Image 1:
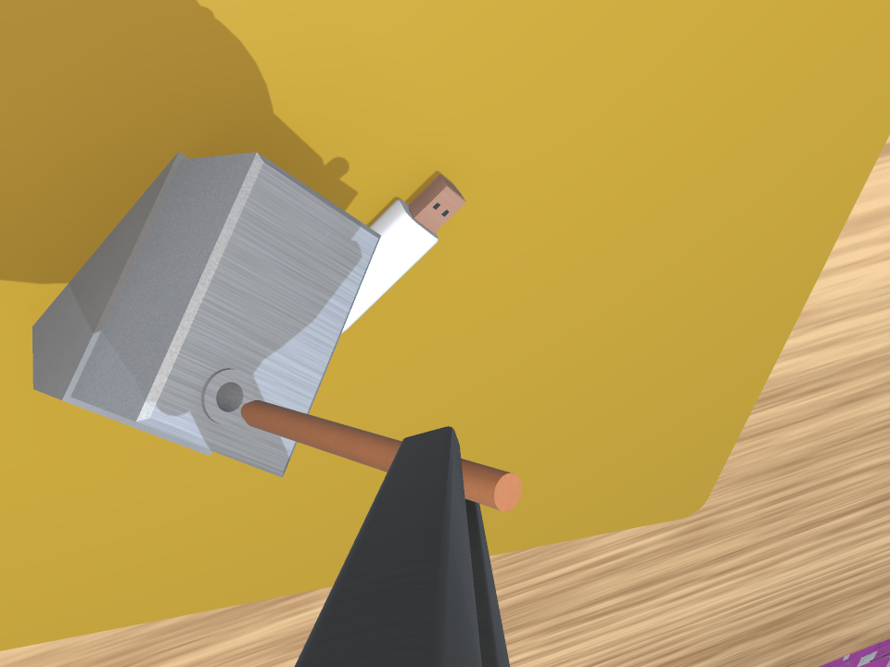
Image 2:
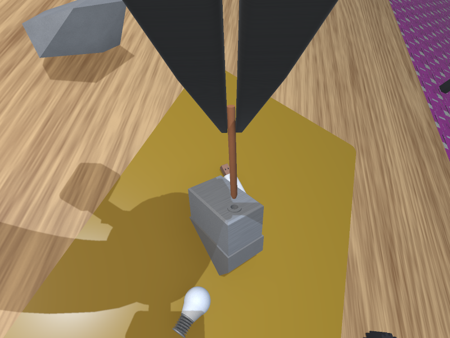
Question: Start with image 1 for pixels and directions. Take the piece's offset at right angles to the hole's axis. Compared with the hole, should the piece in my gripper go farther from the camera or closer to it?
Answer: It should go farther from the camera.
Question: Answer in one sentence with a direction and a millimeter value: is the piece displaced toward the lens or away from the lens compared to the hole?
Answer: It is displaced 2 mm toward the lens.
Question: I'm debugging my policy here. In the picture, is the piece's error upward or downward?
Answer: Downward
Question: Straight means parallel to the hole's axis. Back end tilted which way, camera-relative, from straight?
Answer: Toward the camera.
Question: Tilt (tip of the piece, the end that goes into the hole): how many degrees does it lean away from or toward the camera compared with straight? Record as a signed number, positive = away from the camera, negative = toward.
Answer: 3°
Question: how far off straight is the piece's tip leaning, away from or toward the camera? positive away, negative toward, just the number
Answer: +3°
